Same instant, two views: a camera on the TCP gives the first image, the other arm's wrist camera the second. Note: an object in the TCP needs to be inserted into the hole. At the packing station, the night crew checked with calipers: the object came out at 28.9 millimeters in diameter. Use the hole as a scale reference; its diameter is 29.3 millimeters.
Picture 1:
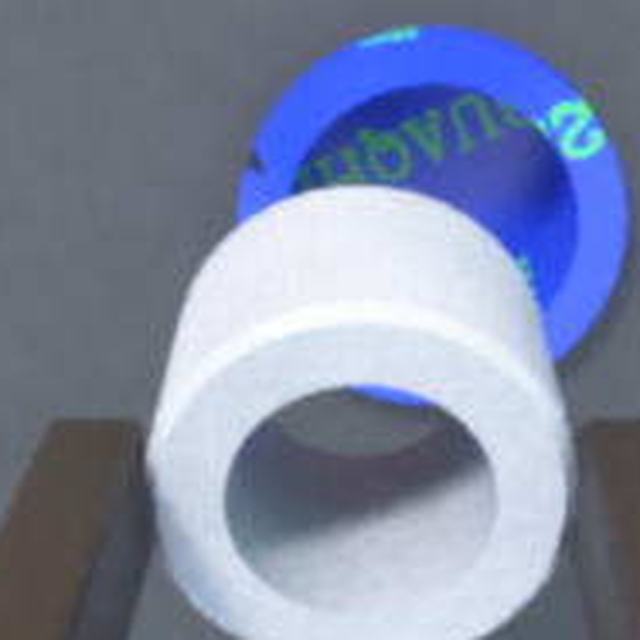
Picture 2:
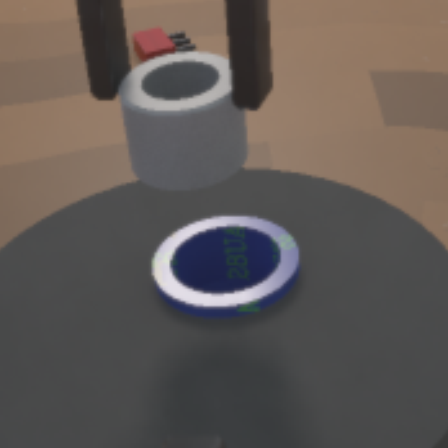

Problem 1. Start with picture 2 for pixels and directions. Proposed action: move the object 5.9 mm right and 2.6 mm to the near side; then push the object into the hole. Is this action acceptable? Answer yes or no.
No. Swing the object's rear end 3 deg to the far side, pivoting on its leading end. Then make that move, and push it straight in.
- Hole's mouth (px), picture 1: (431, 229)
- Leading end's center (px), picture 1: (360, 356)
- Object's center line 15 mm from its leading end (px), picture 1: (361, 455)
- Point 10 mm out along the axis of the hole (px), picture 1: (434, 264)
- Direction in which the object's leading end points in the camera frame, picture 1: [-0.02, -0.44, 0.90]
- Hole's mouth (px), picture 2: (225, 258)
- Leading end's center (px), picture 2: (189, 155)
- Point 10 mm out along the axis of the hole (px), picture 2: (221, 227)
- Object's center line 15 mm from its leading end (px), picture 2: (182, 102)
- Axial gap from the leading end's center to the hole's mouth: 30.9 mm
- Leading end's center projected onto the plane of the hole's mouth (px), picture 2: (202, 255)
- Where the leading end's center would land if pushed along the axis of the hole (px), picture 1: (366, 228)
